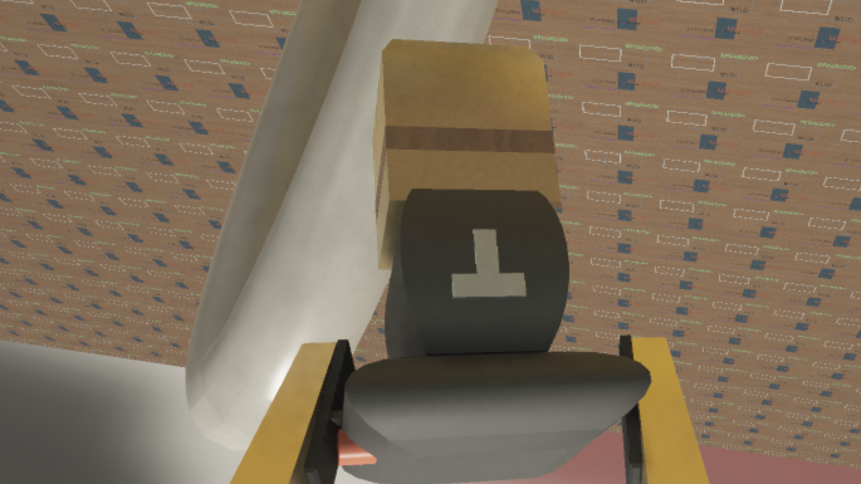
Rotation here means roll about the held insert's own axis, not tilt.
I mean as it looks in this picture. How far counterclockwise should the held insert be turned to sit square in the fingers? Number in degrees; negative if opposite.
15
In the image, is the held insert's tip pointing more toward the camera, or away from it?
Away
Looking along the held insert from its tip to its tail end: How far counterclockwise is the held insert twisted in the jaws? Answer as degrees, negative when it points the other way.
15
